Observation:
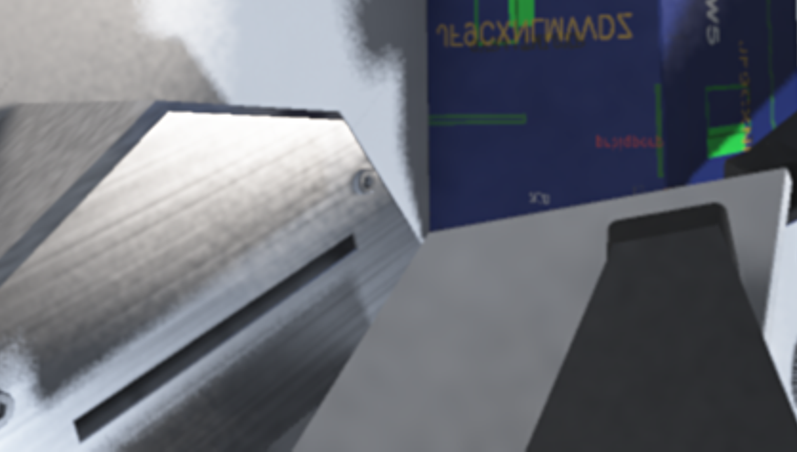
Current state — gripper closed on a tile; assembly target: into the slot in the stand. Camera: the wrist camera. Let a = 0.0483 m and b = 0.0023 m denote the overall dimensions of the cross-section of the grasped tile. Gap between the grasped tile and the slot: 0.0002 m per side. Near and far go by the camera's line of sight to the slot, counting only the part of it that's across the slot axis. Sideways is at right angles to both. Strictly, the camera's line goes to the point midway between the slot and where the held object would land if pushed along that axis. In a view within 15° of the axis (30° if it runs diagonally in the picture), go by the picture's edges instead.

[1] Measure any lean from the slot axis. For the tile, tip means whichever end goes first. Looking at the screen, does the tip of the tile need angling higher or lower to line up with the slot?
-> Higher
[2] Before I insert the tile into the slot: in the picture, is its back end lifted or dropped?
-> Lifted
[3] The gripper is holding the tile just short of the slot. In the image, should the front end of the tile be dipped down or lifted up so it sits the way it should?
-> up
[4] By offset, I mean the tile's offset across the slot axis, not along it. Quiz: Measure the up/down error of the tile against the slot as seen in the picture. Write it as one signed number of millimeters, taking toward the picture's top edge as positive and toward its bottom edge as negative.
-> -3 mm
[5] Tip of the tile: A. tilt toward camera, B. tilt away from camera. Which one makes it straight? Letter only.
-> B
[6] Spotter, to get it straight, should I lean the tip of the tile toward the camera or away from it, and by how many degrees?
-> Away from the camera, 4°
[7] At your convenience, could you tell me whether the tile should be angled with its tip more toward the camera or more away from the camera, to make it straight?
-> Away
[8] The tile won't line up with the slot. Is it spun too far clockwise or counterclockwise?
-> It's spun 11° too far counterclockwise.
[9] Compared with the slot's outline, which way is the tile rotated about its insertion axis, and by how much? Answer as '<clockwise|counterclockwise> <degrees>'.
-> counterclockwise 11
